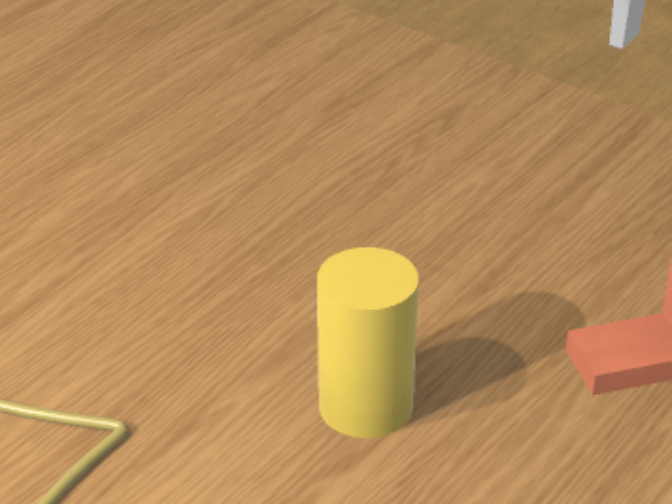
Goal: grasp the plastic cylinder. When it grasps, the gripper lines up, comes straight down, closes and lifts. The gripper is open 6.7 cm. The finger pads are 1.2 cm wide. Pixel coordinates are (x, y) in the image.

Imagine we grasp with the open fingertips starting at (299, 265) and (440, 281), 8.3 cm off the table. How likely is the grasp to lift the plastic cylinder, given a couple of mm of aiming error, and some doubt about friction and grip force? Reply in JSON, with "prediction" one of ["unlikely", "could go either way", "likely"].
{"prediction": "unlikely"}
